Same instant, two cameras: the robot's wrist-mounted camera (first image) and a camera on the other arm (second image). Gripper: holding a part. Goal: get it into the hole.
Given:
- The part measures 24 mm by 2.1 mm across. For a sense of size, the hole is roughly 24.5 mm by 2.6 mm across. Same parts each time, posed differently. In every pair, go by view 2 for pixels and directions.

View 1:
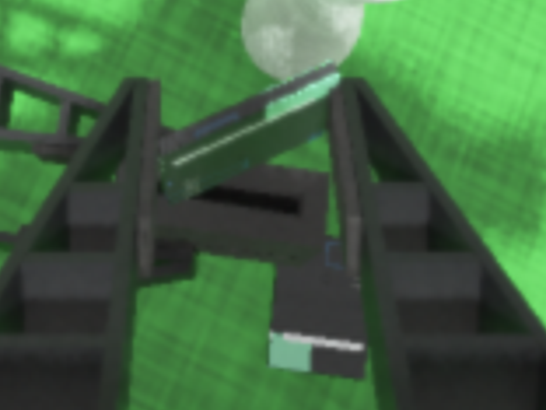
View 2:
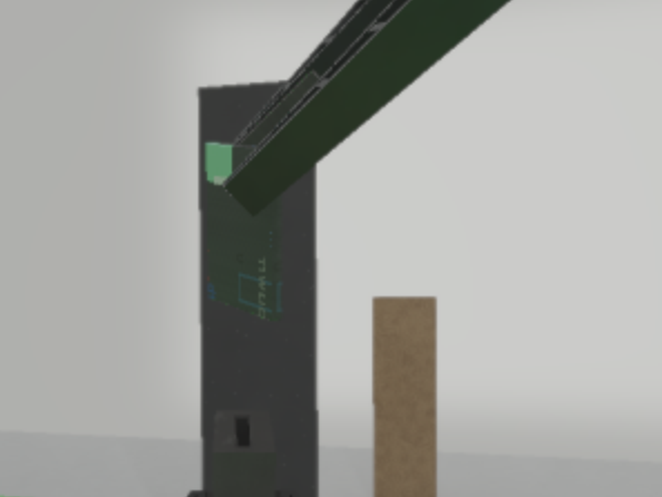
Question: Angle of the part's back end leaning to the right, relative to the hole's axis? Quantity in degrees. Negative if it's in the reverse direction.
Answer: 0
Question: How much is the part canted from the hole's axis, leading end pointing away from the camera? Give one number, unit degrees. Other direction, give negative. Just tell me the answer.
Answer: 7
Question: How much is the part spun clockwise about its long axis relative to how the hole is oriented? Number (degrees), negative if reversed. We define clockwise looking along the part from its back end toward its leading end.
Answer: -31
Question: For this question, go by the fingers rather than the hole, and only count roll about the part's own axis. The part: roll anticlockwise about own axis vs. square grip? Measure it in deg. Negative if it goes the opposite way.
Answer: 24
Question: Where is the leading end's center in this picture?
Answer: [242, 308]

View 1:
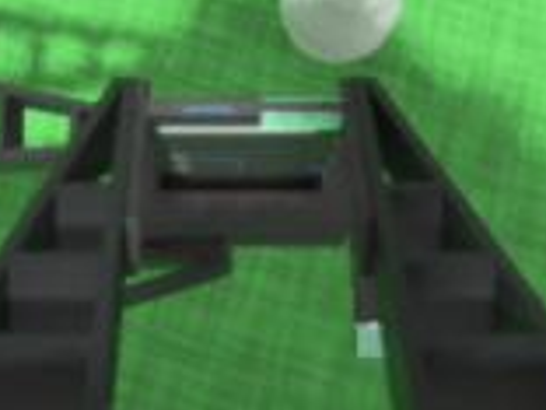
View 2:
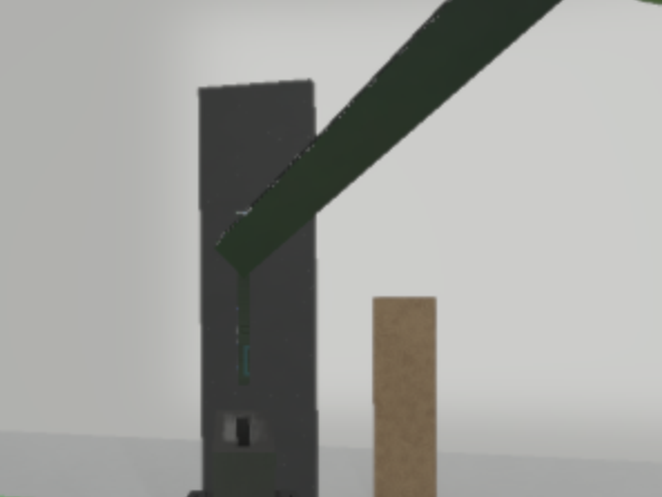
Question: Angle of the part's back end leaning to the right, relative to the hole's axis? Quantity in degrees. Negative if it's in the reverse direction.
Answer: 0
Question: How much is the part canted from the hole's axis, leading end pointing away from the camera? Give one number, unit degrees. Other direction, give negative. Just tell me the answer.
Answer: 0
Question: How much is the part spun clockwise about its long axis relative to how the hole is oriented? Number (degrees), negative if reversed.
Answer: 0
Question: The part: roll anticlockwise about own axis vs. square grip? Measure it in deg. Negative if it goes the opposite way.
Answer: 0
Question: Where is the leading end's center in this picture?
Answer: [243, 372]
